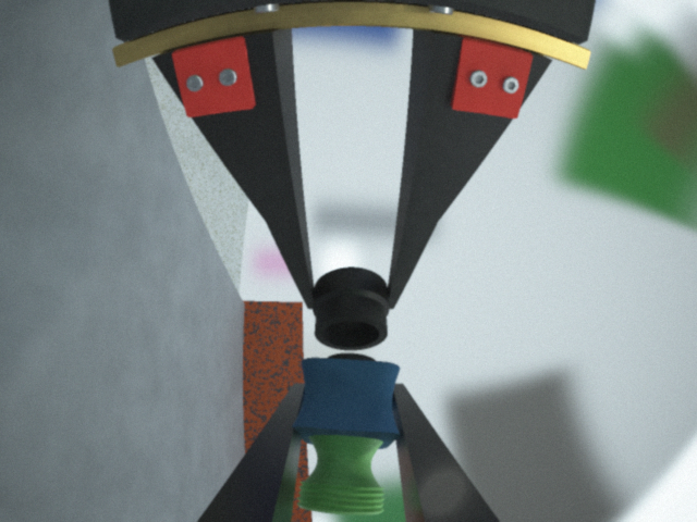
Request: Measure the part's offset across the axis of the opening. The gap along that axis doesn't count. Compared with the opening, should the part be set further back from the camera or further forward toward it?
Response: Further forward
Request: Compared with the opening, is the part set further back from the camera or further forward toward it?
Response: Further back
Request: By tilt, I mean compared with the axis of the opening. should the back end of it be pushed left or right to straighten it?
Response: right
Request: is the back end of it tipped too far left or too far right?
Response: left
